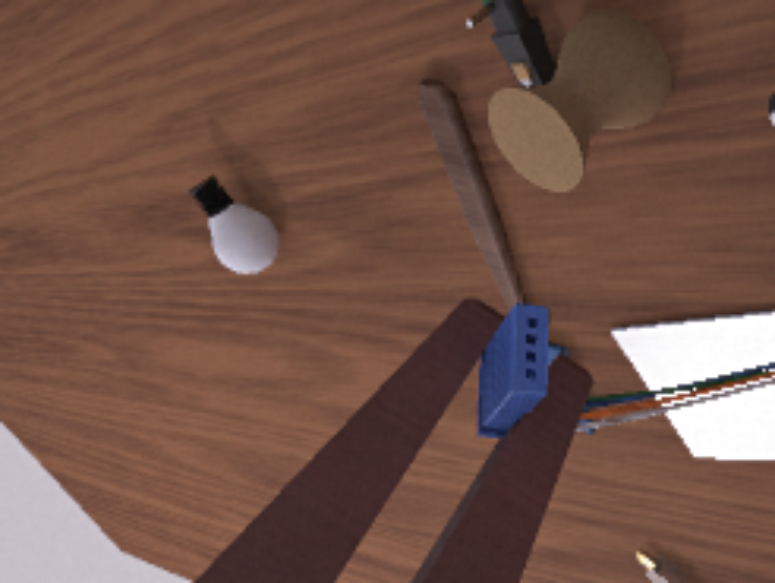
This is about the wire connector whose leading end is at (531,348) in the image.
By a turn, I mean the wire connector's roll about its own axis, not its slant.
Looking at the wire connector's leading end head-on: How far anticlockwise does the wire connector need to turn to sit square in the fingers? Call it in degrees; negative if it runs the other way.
-27.9
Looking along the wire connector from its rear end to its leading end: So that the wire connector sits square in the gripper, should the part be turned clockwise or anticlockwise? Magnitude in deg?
Anticlockwise, 27.9 degrees
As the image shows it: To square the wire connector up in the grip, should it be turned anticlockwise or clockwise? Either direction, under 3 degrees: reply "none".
Clockwise
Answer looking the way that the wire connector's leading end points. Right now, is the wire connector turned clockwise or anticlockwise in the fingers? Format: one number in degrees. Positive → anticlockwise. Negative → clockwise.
-27.9
